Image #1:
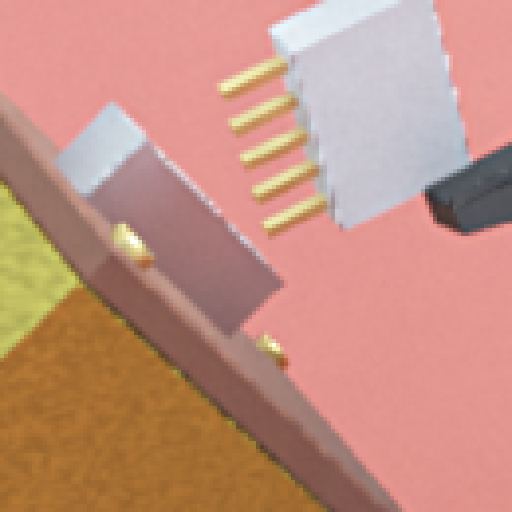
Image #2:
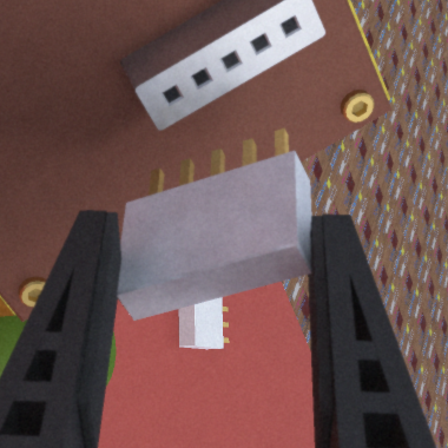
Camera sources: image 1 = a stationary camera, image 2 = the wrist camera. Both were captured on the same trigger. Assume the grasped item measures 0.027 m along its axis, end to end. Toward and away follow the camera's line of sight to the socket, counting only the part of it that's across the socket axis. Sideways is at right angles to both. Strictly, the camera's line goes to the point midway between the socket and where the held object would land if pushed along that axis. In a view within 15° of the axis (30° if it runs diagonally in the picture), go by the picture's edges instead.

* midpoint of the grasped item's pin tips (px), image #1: (244, 164)
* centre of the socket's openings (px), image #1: (201, 195)
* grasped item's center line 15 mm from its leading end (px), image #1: (353, 110)
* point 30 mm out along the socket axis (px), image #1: (389, 10)
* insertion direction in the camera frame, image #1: [-0.73, 0.68, 0.10]
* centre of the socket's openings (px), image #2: (231, 61)
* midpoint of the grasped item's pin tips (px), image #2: (218, 153)
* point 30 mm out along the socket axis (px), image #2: (306, 164)
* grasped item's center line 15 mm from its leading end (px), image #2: (215, 221)
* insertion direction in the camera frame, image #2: [-0.26, -0.55, 0.80]
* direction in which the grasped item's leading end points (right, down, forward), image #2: [0.08, -0.68, 0.73]
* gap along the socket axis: 5.9 mm
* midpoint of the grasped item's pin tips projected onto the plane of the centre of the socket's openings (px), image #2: (206, 134)
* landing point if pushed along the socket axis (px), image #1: (208, 199)
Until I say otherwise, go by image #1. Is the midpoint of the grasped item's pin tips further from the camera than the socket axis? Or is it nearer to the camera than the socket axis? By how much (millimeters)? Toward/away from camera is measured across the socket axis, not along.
12.5 mm further
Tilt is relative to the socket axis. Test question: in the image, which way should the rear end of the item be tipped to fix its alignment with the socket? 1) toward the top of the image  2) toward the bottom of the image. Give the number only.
1
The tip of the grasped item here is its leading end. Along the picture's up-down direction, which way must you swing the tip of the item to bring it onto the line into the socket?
Downward
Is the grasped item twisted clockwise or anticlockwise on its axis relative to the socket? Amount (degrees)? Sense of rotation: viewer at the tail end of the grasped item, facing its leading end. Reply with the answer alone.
0 deg
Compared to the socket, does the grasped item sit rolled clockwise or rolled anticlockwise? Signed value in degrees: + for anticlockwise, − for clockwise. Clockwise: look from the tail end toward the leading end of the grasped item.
0
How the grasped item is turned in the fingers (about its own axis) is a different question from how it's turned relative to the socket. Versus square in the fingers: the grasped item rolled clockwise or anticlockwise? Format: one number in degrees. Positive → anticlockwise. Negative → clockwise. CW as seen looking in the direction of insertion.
23
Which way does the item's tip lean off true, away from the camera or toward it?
Toward
